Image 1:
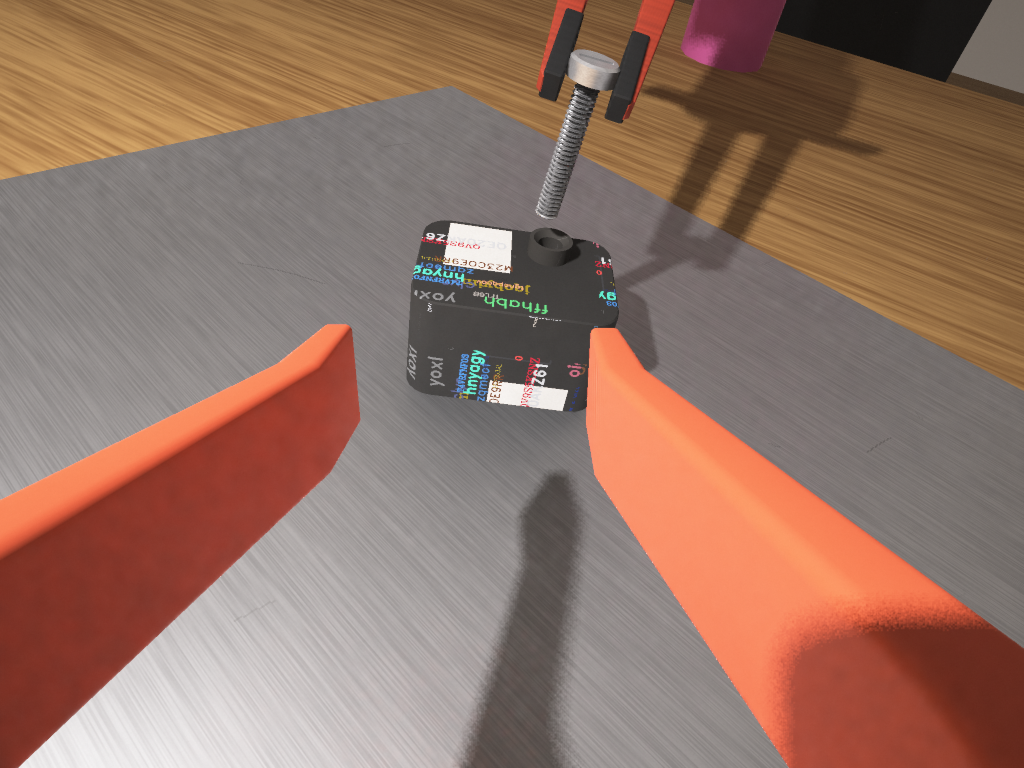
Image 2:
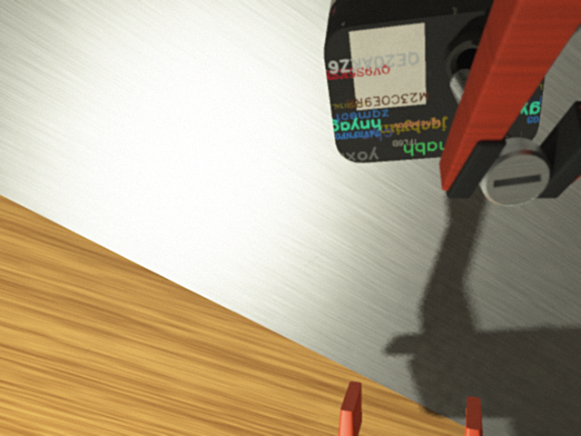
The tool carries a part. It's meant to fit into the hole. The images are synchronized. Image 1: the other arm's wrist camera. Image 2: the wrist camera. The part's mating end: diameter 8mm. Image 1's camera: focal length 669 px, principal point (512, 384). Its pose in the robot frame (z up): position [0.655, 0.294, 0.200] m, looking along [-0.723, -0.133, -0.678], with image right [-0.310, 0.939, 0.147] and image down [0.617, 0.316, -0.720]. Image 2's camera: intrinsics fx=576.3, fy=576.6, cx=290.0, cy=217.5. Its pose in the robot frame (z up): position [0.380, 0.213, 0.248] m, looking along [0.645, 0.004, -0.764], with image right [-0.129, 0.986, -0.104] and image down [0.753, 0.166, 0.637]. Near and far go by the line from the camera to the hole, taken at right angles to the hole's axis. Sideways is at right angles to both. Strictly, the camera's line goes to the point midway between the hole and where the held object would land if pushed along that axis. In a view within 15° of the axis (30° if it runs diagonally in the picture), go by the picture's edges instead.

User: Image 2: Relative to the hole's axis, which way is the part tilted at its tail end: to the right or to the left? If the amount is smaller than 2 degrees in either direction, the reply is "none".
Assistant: right
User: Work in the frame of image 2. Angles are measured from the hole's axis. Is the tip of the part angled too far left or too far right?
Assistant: Too far left
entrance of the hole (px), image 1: (551, 239)
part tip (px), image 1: (546, 213)
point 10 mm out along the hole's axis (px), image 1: (557, 213)
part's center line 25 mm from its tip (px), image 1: (569, 143)
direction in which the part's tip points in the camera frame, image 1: [-0.25, 0.71, 0.66]
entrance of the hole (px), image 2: (471, 64)
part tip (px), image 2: (463, 81)
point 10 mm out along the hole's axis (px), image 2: (476, 79)
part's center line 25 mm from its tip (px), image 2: (486, 123)
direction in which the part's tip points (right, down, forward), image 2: [0.00, -0.62, 0.79]
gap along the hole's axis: 0.010 m
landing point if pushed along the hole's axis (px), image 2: (459, 66)
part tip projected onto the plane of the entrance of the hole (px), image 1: (541, 238)
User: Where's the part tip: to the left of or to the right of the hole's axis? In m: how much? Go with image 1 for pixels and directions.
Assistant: 0.004 m left
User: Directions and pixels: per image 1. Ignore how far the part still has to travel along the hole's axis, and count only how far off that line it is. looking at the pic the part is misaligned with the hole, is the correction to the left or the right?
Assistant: to the right
